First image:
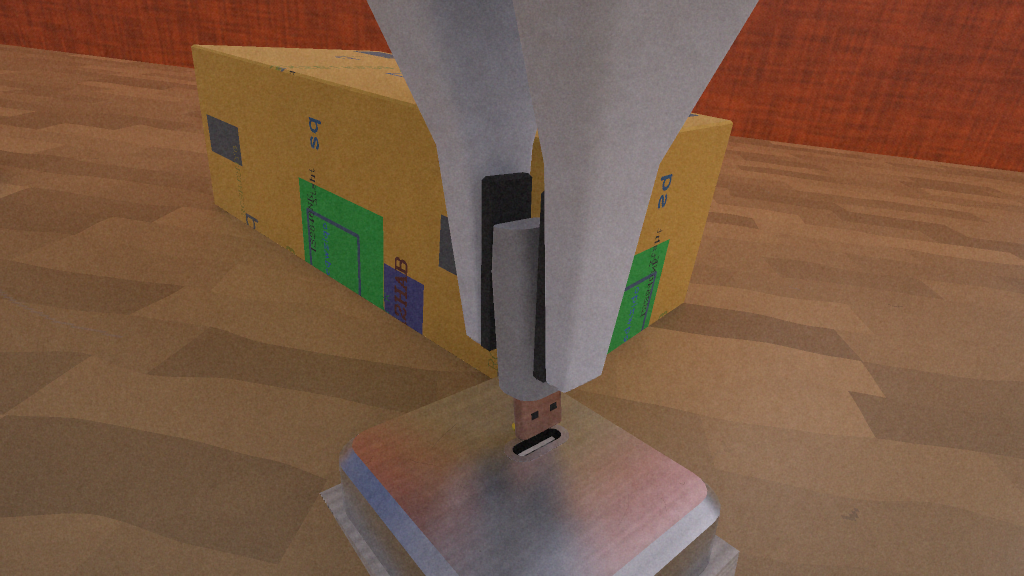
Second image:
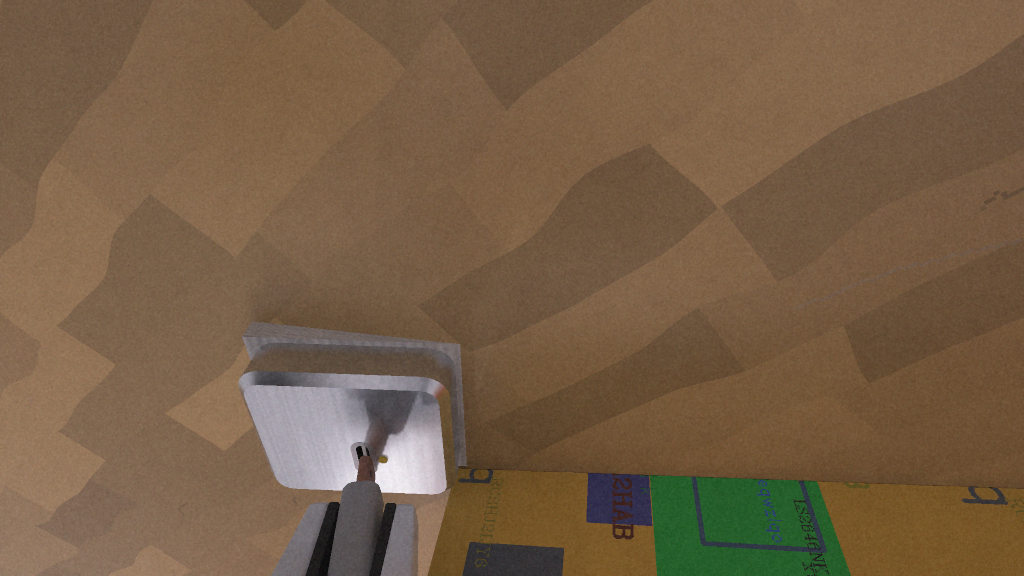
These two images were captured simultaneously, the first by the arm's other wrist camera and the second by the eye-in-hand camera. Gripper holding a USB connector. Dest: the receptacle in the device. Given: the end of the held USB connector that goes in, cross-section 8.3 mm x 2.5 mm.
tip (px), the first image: (539,428)
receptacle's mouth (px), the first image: (537,441)
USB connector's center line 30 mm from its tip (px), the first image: (529,224)
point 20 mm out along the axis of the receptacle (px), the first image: (544,315)
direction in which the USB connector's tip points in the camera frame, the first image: [0.05, 0.96, 0.27]
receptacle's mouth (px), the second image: (364,458)
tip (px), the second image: (368,466)
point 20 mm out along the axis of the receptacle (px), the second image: (336,547)
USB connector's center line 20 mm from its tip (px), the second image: (355,557)
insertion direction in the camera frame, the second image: [0.04, -0.58, 0.81]
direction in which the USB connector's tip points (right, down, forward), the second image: [-0.10, -0.58, 0.81]
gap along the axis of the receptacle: 1 mm
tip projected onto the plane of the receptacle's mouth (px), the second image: (369,461)
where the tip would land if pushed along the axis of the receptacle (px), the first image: (538,435)

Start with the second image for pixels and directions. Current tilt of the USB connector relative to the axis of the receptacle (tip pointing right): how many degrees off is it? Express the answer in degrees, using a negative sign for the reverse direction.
-7

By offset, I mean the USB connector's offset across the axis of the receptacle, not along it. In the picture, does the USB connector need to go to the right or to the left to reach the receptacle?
It needs to go to the left.

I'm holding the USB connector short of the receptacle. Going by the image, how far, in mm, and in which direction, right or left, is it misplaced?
1 mm, right

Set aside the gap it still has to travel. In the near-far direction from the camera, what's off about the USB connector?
It's too far from the camera.

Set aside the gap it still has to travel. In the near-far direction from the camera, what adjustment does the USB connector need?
Move it nearer the camera.
